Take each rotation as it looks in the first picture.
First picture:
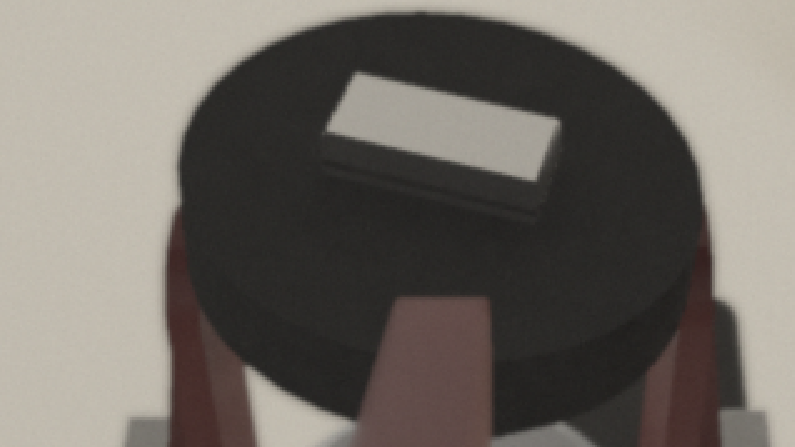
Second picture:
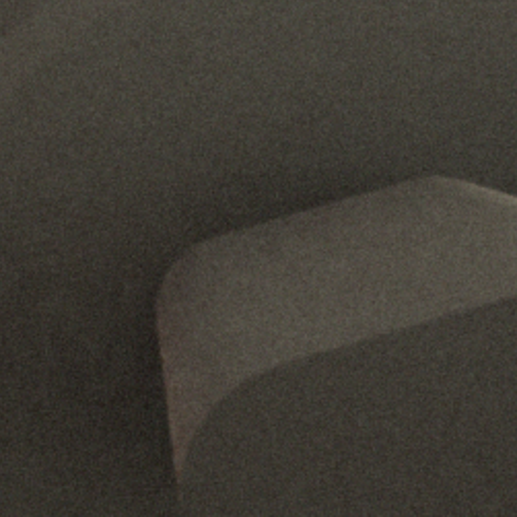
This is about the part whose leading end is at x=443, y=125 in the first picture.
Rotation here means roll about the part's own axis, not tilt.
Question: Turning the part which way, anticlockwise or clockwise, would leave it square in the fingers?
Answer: anticlockwise
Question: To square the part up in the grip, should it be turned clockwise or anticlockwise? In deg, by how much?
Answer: anticlockwise, 16.2°
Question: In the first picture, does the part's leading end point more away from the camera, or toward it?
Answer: toward
